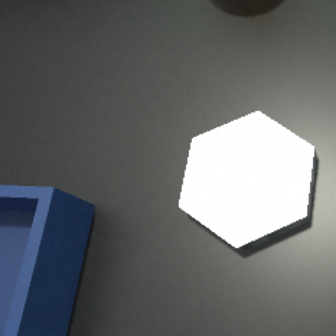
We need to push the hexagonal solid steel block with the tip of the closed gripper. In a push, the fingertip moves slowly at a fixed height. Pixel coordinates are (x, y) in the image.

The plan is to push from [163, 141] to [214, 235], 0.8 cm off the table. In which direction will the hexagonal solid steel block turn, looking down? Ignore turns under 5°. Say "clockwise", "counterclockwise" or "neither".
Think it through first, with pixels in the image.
In the image, it goes mostly down.
The center of mass is at [250, 179].
The push's line passes left of the center of mass.
Pushing down, left of the center of mass, turns it counterclockwise.
Answer: counterclockwise
